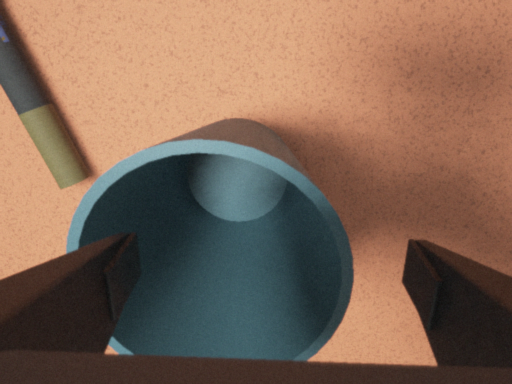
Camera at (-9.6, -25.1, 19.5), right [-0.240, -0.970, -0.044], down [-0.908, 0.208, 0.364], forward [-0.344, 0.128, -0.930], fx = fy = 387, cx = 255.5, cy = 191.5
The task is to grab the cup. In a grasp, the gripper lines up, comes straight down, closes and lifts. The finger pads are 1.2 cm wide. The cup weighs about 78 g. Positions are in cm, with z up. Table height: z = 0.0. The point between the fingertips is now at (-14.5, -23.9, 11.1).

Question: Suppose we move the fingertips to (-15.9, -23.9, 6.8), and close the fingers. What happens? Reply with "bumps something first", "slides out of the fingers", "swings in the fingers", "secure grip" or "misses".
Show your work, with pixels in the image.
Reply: Open fingertips: (190, 225) and (371, 229)
Their height above the table: 6.8 cm
Way in: clear.
The fingers overlap it by 3.1 cm from their tips.
Width at the pads: 0.5 cm
Once gripped, the pads press on it about 10° from head-on.
Weight: about 78 g
Center of mass: (228, 209), 3.9 cm horizontally from the middle of where it's gripped
The pads can hold that.
Answer: secure grip
